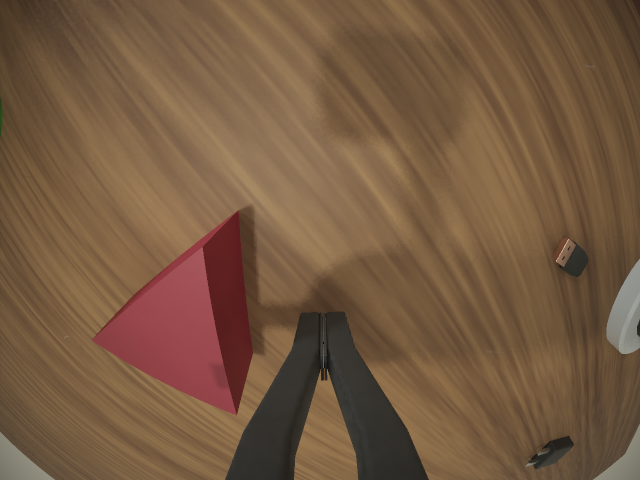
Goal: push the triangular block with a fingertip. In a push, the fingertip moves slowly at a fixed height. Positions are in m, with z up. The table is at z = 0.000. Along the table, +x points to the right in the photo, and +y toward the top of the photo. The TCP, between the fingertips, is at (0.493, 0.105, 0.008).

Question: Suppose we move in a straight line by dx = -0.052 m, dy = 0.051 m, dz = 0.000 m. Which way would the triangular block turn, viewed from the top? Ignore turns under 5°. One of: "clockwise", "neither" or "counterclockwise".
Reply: counterclockwise
